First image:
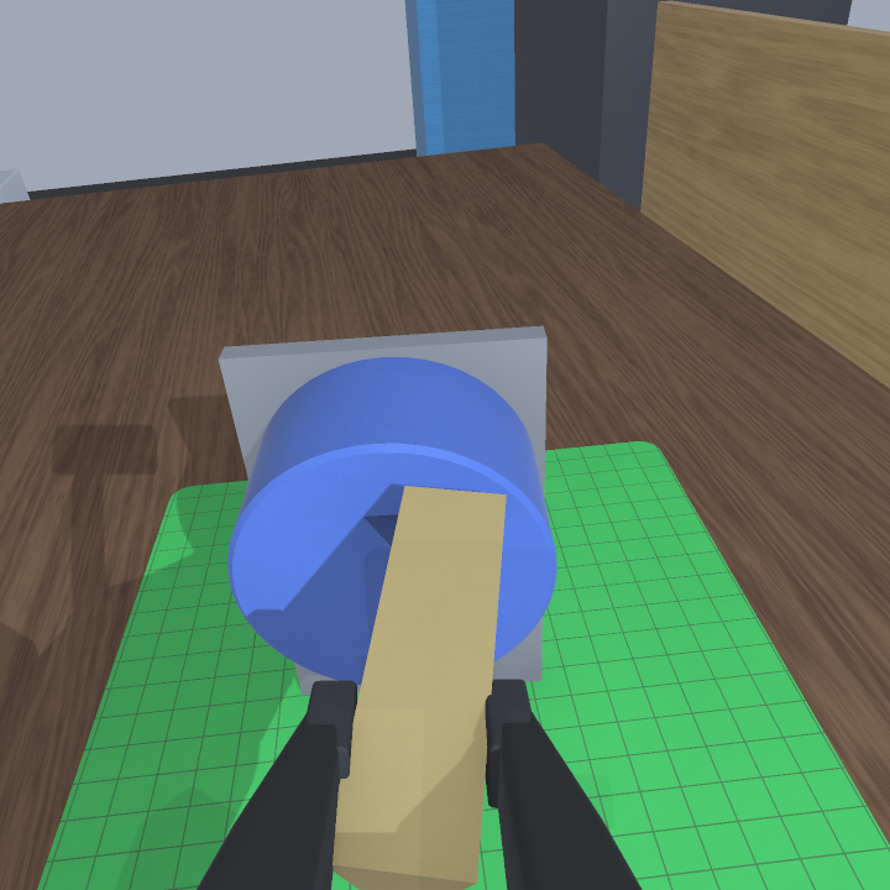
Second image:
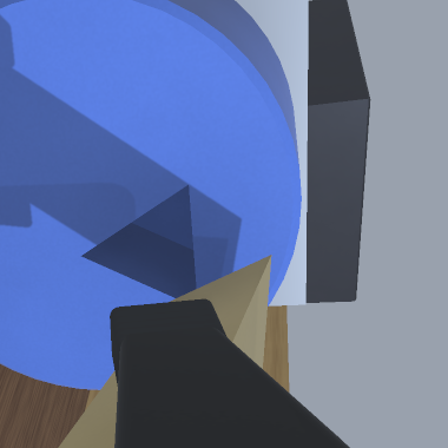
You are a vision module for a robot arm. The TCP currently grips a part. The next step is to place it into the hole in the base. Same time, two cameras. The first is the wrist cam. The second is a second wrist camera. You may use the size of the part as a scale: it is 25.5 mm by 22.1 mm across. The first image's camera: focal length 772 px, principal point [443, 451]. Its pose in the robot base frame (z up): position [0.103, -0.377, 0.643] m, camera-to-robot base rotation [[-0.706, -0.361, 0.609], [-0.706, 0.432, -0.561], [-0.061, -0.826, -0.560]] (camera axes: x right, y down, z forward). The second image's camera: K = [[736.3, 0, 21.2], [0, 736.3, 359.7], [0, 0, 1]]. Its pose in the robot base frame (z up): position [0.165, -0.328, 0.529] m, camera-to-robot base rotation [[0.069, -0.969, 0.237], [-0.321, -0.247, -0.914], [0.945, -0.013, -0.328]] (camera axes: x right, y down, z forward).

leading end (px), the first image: [454, 510]
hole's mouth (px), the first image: [419, 537]
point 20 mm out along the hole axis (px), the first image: [419, 587]
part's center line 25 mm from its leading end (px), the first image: [443, 587]
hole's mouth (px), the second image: [154, 251]
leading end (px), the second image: [231, 310]
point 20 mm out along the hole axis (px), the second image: [142, 292]
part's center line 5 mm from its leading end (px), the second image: [226, 318]
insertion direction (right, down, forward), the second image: [0.27, -0.53, 0.80]
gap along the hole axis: 10 mm
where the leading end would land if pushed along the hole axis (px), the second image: [232, 289]
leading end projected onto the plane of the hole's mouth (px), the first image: [453, 487]

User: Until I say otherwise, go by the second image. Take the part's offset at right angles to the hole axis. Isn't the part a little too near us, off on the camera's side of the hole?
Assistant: No

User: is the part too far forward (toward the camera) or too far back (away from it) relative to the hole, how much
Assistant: too far back, 6 mm

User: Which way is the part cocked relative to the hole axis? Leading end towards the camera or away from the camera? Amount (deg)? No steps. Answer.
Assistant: 7 degrees away

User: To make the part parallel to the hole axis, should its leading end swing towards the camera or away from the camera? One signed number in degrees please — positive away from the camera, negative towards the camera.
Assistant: -7

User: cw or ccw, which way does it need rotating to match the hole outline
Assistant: ccw

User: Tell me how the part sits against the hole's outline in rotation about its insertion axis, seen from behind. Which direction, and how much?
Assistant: Clockwise, 5 degrees

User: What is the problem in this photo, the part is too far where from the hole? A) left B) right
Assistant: B

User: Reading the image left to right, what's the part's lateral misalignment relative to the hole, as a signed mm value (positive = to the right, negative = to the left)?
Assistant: +18 mm

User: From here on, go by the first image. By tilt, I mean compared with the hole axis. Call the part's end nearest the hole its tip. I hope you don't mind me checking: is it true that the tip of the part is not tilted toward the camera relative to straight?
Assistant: No
